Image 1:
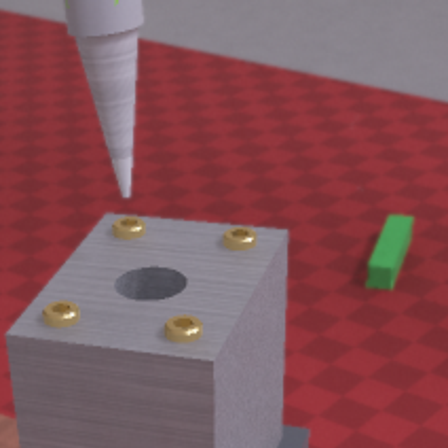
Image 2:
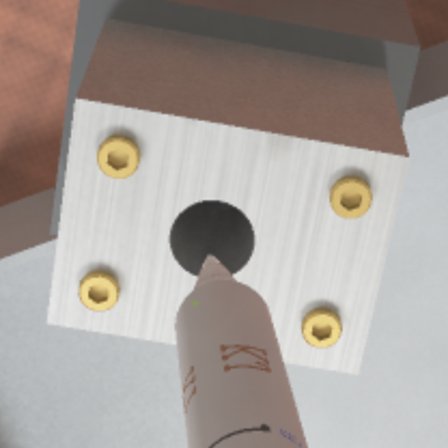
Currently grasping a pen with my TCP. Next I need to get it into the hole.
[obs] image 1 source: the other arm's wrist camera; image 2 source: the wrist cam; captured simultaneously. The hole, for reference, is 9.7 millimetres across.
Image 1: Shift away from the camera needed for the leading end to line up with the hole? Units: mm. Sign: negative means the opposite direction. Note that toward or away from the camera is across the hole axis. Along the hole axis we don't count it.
-1

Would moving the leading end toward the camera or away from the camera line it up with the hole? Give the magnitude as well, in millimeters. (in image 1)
Toward, 1 mm

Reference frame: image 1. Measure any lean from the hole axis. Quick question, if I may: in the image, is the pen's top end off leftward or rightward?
It is off 4° leftward.

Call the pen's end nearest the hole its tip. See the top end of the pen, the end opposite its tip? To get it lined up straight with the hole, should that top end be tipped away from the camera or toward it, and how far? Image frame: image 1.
Toward the camera, 6 degrees.

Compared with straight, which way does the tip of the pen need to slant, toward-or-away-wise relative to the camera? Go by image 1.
Away from the camera
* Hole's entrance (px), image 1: [150, 283]
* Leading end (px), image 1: [126, 196]
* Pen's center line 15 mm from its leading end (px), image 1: [111, 72]
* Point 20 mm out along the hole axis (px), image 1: [144, 133]
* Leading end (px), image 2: [210, 259]
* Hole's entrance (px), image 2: [212, 240]
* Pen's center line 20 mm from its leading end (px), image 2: [223, 325]
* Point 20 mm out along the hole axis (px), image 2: [206, 315]
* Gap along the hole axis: 12 mm
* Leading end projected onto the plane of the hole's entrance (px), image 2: [213, 217]
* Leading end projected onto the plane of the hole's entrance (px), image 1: [131, 282]
